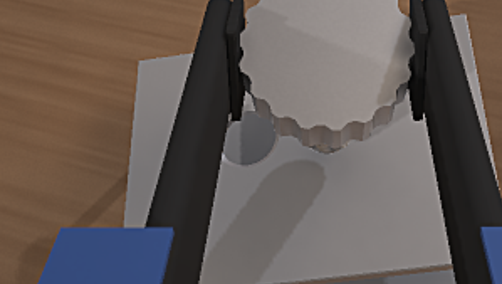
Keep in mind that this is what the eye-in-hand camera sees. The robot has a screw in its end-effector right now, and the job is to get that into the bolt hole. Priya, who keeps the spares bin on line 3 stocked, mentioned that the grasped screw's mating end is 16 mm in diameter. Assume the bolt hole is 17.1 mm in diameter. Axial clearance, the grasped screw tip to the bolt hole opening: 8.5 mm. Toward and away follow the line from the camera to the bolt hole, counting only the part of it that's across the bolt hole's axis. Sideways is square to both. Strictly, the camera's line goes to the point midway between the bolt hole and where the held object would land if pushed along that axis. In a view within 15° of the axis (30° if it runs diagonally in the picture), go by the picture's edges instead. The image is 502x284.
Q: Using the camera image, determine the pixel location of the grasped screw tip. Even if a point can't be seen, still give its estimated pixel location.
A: (326, 127)

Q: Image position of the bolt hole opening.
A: (246, 135)

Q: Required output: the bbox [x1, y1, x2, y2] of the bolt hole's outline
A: [218, 108, 274, 163]

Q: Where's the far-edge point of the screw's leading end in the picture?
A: (314, 104)

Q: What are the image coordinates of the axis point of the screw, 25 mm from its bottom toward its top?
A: (326, 96)

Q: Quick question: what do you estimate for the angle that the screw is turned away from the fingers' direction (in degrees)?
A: 54

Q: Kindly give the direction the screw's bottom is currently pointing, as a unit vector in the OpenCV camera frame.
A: [0.00, 0.50, 0.87]

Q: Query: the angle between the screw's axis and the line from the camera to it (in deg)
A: 18

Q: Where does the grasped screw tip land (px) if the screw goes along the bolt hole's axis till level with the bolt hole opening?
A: (332, 139)

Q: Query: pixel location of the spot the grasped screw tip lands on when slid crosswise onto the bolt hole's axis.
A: (239, 123)

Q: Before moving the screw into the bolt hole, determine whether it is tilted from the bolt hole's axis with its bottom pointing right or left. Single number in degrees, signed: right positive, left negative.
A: -6

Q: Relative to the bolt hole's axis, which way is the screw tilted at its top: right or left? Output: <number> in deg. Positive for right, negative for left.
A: 6

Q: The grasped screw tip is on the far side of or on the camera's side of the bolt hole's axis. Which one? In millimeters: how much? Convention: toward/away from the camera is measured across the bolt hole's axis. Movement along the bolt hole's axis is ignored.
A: 14.5 mm to the camera's side

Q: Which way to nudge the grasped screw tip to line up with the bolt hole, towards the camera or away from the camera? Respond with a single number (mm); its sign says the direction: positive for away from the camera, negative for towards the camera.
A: 14.5

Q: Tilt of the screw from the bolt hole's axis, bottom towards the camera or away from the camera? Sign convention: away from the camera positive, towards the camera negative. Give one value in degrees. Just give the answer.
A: 11

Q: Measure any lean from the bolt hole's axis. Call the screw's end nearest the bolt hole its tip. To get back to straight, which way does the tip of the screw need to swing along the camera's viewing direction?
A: Toward the camera
